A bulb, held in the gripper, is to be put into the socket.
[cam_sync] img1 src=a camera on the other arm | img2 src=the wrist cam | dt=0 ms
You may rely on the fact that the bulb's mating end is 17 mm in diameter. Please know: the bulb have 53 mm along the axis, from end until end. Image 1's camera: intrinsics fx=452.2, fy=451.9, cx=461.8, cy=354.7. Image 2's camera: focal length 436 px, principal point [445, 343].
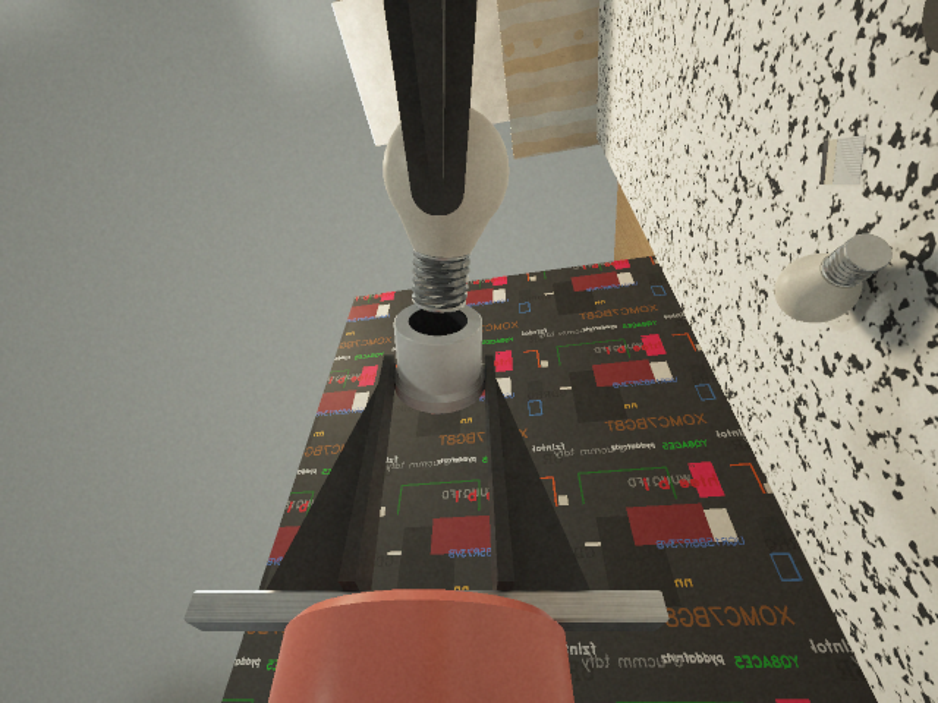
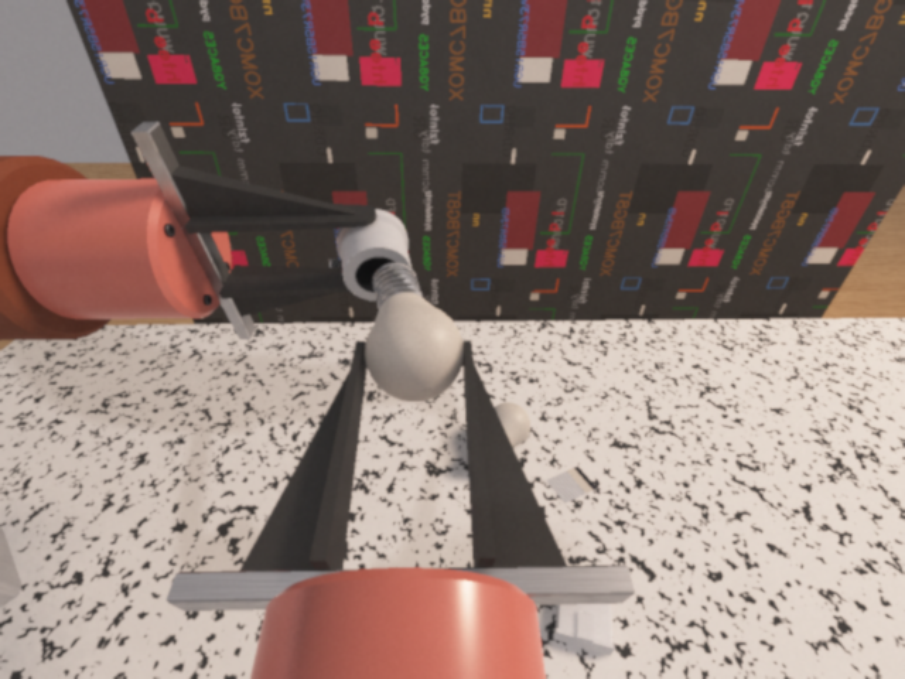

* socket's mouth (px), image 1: [438, 320]
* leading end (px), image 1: [439, 301]
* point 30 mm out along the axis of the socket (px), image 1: [435, 220]
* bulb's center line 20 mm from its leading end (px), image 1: [442, 236]
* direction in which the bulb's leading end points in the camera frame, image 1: [-0.08, 0.85, 0.52]
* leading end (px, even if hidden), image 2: [393, 278]
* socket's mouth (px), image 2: [378, 275]
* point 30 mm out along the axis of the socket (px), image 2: [387, 329]
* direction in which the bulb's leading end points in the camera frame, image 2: [-0.26, -0.75, 0.60]
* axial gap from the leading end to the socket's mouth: 3.1 mm
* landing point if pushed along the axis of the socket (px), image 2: [392, 273]
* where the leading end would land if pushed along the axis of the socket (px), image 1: [439, 310]

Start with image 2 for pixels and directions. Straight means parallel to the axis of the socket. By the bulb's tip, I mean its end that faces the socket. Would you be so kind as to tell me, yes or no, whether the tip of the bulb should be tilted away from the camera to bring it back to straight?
Yes

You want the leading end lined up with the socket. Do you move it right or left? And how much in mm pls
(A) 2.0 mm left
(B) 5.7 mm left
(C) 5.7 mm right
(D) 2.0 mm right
B
